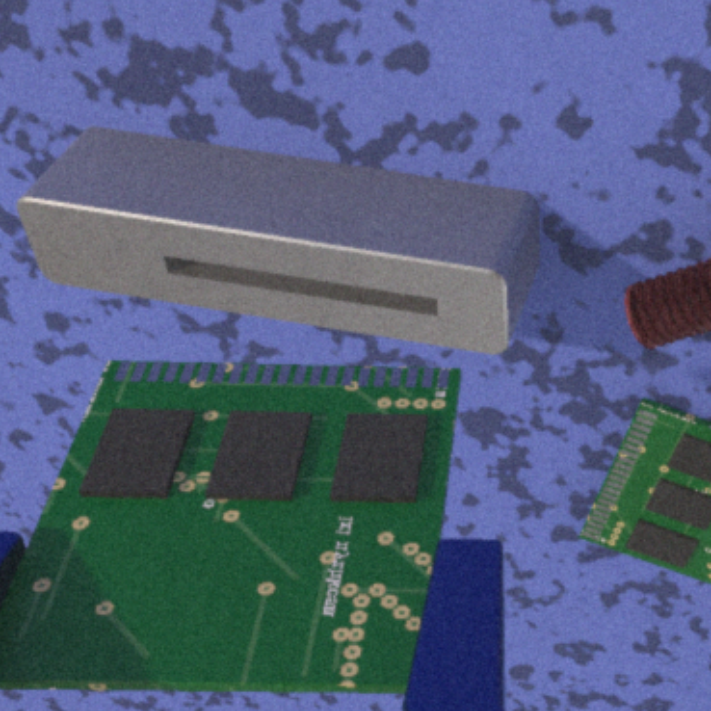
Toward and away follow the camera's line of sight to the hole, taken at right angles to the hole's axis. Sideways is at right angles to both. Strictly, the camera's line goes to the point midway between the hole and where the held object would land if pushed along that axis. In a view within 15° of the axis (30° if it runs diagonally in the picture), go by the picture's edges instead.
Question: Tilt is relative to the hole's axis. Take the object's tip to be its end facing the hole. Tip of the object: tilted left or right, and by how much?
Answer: Left by 9°
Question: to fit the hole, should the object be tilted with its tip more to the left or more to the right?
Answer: right
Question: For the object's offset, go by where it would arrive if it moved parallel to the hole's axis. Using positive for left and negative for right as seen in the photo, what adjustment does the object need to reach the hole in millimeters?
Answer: +4.1 mm
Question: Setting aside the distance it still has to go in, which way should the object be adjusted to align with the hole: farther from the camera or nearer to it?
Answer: Farther
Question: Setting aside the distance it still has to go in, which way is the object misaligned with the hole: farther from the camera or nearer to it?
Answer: Nearer
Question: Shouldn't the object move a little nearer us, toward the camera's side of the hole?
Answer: No
